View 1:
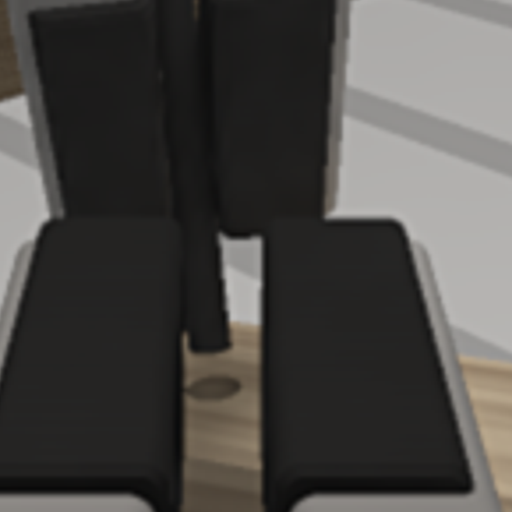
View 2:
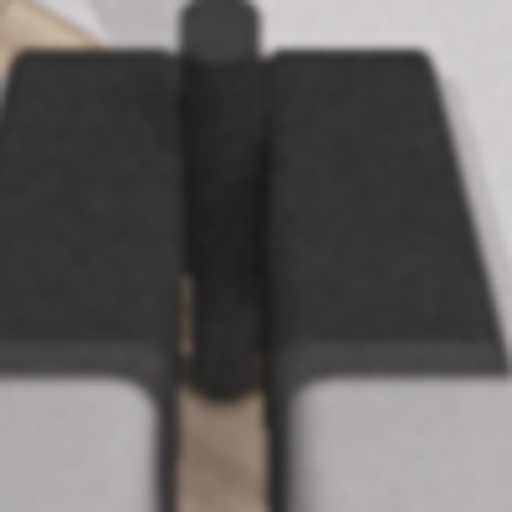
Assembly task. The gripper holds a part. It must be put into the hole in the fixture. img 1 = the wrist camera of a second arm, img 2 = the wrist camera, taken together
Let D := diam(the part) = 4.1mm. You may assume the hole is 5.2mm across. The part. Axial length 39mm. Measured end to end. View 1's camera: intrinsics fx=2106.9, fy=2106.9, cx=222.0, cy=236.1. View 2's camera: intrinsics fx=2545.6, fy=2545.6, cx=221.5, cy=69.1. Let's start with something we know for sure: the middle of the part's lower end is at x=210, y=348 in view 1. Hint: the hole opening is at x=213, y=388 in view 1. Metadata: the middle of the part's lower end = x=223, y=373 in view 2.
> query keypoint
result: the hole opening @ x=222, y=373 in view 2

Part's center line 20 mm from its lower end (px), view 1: x=186, y=136
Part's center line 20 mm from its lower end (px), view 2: x=222, y=216
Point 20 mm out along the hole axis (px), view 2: x=222, y=270
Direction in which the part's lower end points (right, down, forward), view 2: [0.00, 0.51, 0.86]
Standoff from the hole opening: 5 mm
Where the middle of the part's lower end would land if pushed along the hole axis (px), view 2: x=223, y=395
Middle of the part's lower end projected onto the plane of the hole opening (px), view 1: x=215, y=395
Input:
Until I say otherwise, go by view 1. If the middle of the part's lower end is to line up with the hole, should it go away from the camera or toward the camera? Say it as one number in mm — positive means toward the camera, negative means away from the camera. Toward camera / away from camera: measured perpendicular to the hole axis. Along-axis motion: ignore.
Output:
-1
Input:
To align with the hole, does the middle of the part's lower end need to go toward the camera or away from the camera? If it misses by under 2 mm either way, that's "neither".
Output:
neither
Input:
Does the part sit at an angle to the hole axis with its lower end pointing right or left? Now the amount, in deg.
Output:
0.4 degrees right
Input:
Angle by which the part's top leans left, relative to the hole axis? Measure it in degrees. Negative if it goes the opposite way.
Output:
0.4
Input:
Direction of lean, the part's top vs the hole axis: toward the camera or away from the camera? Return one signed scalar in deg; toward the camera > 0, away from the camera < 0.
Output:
-8.1
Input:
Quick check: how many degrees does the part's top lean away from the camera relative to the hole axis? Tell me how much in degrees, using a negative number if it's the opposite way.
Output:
8.1
